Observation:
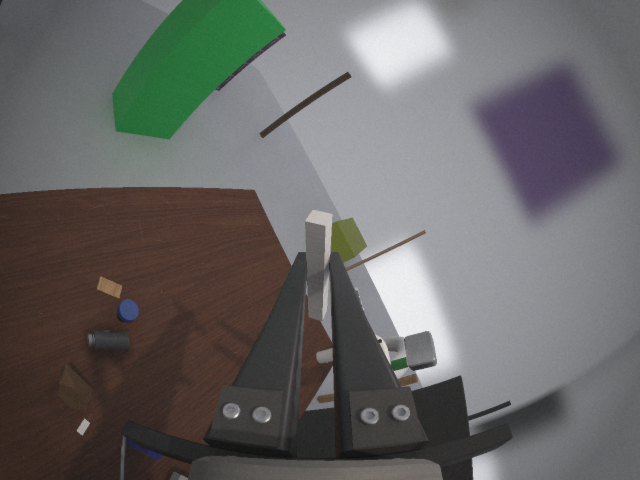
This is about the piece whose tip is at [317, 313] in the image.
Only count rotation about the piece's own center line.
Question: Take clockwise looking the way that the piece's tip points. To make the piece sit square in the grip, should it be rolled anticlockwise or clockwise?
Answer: anticlockwise

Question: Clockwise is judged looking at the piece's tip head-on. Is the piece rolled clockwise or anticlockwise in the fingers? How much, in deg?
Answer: 20 degrees anticlockwise

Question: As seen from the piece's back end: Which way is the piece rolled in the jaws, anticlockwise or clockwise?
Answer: clockwise

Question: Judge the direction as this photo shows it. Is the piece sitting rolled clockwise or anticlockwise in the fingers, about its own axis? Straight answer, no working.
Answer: clockwise
